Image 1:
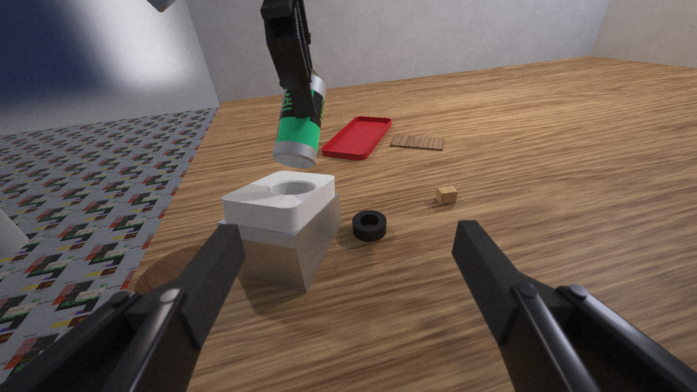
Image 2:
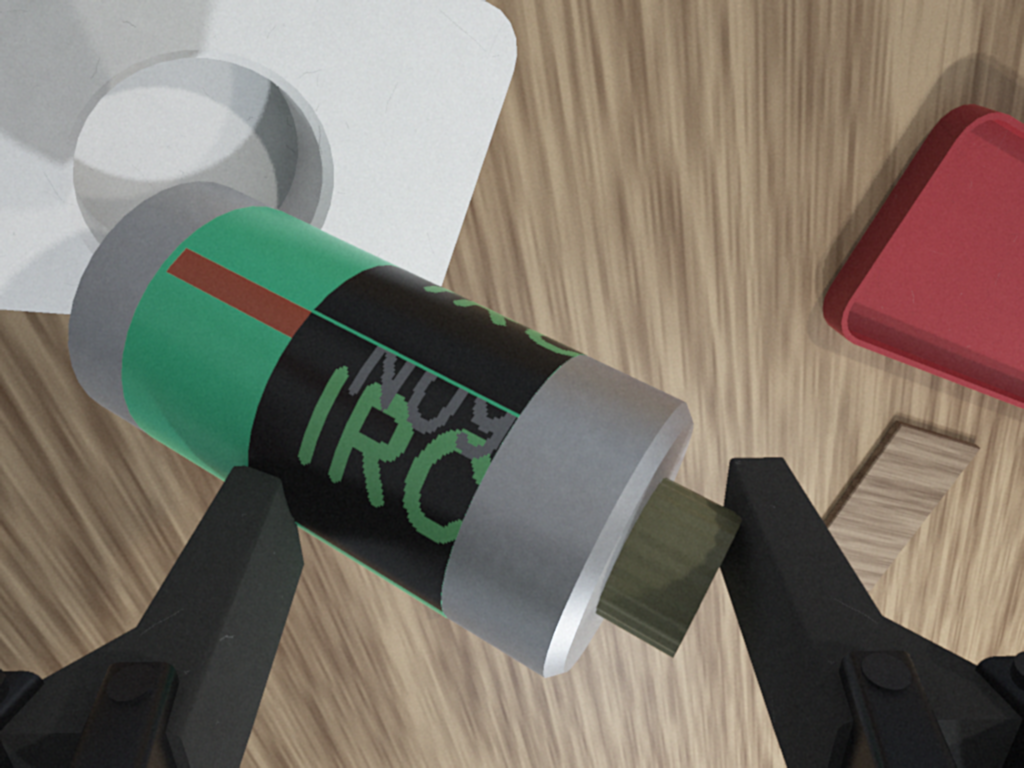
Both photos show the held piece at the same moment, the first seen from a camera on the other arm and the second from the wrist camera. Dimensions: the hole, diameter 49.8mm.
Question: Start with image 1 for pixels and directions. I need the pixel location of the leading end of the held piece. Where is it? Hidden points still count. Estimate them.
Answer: (293, 162)
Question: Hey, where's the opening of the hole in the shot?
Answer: (291, 186)
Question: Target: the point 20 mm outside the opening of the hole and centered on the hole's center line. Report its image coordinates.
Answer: (290, 169)
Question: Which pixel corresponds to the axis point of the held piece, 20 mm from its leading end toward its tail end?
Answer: (296, 143)
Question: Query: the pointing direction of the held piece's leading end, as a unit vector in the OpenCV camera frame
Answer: [-0.11, 0.97, -0.20]
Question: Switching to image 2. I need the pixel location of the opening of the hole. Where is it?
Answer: (209, 185)
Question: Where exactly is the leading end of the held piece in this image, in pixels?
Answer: (171, 297)
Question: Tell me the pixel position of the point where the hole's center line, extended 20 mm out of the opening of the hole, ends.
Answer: (233, 224)
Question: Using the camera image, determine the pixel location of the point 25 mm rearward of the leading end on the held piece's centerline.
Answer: (280, 355)
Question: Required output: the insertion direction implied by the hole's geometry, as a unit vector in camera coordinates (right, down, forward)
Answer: [-0.49, -0.53, 0.69]
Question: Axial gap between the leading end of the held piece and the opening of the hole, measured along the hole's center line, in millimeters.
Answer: 31.6 mm
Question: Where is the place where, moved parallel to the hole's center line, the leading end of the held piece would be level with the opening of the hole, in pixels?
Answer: (139, 225)
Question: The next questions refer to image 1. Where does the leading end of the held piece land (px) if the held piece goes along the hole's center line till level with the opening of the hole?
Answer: (295, 191)
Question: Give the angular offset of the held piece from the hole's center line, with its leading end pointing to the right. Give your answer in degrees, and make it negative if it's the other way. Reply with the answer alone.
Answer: -12
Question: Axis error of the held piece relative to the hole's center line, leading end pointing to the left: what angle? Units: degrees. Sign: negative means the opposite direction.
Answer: +12
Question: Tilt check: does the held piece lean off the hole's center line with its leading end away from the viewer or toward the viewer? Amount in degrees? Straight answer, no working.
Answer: 30° toward
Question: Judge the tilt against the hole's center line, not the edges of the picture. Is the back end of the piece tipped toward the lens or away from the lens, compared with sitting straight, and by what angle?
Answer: Away from the lens, 30°
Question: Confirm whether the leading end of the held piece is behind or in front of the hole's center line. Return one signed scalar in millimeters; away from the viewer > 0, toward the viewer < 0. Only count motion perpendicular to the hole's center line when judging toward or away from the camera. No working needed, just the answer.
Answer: -15.6
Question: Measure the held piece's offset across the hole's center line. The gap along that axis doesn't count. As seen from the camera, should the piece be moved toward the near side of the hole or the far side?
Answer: far
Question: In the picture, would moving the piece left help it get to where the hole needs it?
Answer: Yes
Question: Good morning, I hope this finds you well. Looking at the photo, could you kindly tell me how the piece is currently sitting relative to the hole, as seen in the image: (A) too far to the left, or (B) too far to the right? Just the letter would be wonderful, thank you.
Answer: B
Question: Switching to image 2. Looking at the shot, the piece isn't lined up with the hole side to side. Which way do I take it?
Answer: Right
